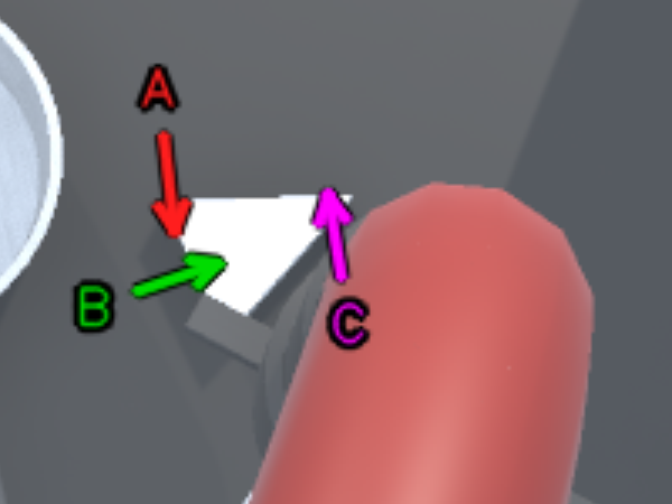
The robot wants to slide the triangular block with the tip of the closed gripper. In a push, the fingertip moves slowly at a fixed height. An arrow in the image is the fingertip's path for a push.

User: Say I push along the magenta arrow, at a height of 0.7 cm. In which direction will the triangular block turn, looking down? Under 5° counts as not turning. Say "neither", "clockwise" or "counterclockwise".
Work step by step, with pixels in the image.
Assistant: The push goes from (341, 276) to (328, 194).
In the image, it goes mostly up.
The center of mass is at (247, 246).
The push's line passes right of the center of mass.
Pushing up, right of the center of mass, turns it counterclockwise.
Answer: counterclockwise
